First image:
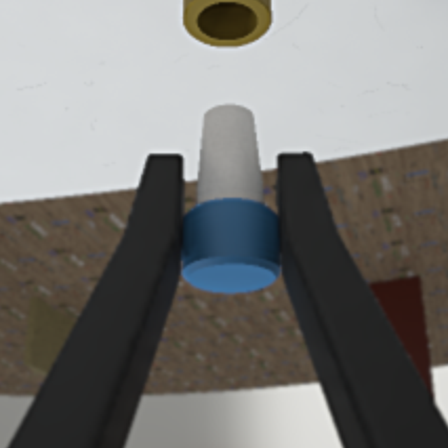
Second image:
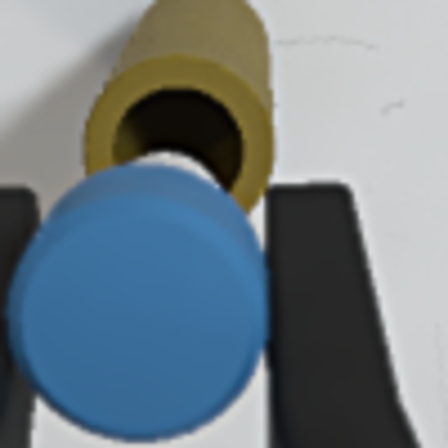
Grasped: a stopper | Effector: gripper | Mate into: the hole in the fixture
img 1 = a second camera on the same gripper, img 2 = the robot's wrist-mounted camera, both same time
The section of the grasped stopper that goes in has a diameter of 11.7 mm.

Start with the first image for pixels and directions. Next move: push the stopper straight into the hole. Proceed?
Yes. It's lined up and straight, so push it straight in.
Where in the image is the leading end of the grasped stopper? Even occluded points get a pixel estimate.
(228, 117)
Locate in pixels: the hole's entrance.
(227, 21)
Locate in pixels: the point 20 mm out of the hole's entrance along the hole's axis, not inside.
(228, 104)
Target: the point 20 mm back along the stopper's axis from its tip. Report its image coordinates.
(230, 216)
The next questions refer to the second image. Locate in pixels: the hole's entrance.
(178, 151)
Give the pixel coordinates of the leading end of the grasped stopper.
(164, 210)
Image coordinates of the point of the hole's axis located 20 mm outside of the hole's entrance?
(167, 200)
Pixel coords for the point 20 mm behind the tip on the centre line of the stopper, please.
(148, 276)
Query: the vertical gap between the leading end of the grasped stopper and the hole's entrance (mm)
23.0
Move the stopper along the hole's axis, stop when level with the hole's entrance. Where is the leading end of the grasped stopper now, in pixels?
(177, 151)
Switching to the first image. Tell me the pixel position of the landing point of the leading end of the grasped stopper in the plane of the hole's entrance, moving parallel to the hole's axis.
(227, 21)
